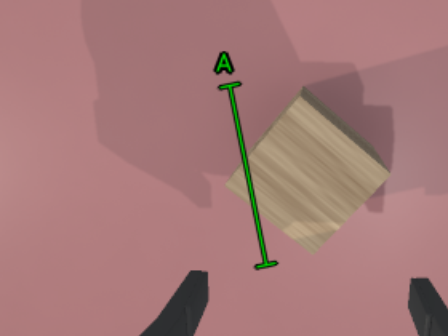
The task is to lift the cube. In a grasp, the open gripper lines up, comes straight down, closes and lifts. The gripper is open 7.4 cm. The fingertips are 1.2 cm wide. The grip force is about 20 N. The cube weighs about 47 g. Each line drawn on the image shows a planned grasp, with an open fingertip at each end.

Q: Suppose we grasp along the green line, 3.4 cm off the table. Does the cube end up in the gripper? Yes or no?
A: No
